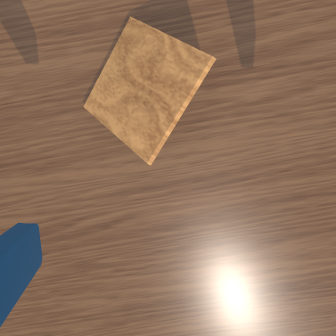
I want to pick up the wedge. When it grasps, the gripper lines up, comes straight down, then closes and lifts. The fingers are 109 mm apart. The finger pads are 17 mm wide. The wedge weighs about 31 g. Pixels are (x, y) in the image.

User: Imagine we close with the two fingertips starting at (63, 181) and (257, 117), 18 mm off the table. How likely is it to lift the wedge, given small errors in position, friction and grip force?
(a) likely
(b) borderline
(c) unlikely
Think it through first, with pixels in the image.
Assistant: Way in: clear.
The fingers overlap it by 17 mm from their tips.
They meet a corner or a slope.
That's too steep for friction to hold.
Answer: c
